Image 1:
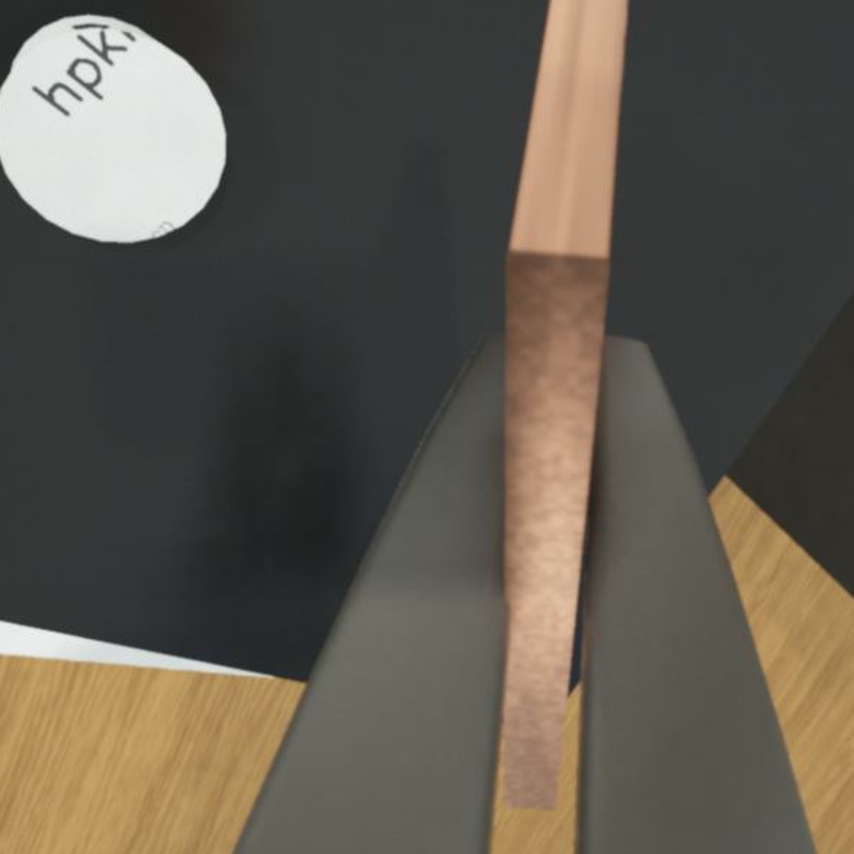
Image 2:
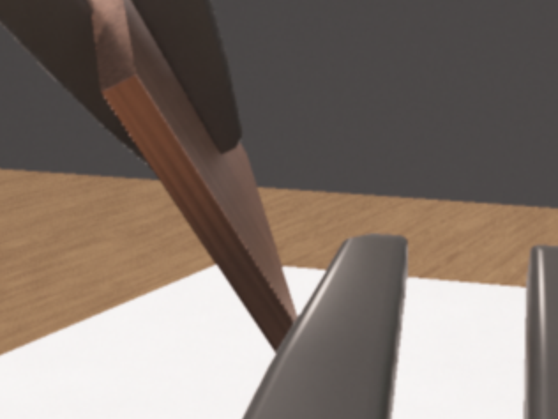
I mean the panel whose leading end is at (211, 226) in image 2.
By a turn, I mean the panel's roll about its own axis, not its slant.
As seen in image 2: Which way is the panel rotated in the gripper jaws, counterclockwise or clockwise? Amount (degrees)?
1° counterclockwise
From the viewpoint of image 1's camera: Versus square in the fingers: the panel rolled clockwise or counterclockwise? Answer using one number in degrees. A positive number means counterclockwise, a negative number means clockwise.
-1
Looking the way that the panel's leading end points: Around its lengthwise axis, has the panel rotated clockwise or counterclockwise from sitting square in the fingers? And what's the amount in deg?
1° clockwise
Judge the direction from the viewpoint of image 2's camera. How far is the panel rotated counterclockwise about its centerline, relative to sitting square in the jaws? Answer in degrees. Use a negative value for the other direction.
1
